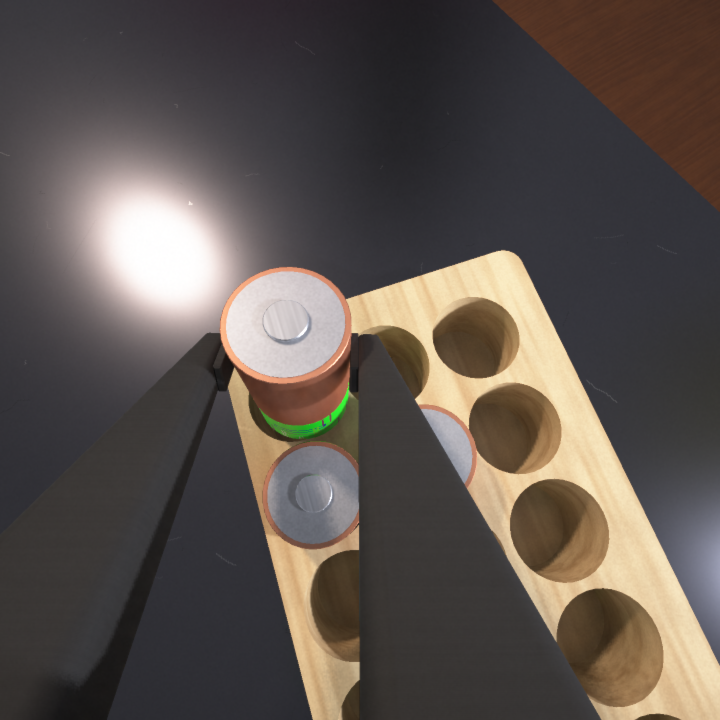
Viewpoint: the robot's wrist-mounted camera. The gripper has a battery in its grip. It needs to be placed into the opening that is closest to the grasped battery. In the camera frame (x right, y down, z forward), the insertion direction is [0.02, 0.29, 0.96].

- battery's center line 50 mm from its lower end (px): [290, 340]
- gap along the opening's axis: 3.3 mm
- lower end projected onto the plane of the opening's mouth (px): [305, 397]
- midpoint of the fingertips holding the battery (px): [293, 344]
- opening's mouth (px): [292, 397]
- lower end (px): [304, 395]
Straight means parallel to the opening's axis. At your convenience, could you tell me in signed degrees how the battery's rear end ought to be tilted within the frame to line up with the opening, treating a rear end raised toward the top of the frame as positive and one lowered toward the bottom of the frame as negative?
-5°
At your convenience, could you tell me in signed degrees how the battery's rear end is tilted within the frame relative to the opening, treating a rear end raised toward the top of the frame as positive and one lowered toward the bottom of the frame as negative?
+5°
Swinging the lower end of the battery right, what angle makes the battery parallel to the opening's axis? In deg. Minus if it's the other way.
4
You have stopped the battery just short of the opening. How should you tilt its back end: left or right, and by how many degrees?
Left, 4°
